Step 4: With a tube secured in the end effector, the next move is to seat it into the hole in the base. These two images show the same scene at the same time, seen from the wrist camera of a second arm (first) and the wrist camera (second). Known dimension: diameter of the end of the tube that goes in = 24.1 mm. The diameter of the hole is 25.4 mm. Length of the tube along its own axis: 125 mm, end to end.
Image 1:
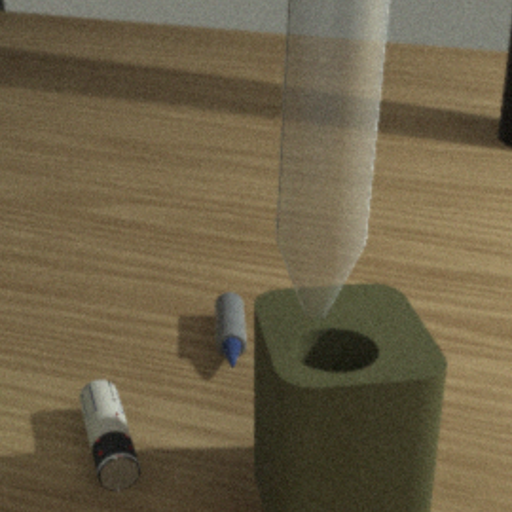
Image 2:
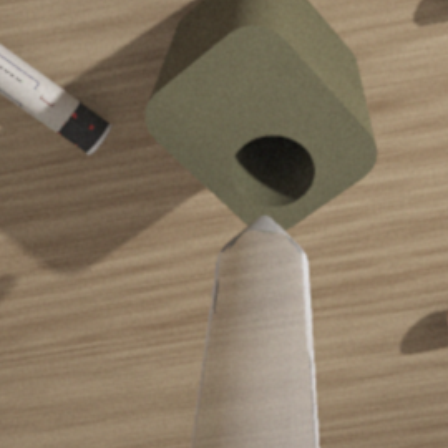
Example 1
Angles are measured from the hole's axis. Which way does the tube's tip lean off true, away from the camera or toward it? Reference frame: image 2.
Away

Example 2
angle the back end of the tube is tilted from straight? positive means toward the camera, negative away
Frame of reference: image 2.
+4°

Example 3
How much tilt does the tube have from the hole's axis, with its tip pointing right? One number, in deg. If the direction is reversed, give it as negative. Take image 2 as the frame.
0

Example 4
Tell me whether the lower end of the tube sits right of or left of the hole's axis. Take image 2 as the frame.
left

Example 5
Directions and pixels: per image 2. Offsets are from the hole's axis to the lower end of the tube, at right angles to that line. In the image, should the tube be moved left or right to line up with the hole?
Right

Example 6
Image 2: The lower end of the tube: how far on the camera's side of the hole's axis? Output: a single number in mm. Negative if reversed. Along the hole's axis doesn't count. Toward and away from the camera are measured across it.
-8.7

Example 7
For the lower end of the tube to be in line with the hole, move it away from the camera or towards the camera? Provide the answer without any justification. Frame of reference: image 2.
towards

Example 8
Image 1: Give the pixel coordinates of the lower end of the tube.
(315, 313)

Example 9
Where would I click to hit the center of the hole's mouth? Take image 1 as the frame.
(335, 349)

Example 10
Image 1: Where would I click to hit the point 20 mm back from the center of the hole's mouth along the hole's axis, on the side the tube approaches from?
(338, 287)

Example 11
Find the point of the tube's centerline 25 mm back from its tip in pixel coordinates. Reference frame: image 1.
(321, 227)

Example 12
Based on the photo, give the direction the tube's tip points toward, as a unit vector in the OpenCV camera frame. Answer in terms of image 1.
[-0.05, 0.91, 0.42]

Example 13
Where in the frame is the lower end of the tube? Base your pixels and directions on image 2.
(263, 224)

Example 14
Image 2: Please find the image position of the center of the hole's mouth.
(273, 171)

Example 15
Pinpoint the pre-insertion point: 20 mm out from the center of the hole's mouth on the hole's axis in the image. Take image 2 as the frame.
(272, 210)

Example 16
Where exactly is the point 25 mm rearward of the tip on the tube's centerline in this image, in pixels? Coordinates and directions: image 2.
(261, 277)

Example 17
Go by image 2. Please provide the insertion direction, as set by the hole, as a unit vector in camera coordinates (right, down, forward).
[-0.02, -0.47, 0.88]

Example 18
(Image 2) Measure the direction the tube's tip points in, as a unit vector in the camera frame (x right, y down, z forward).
[-0.03, -0.41, 0.91]

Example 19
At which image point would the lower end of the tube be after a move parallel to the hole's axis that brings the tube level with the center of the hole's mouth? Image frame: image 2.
(265, 195)

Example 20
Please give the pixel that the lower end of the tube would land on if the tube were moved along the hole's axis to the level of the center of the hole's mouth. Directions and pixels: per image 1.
(313, 360)
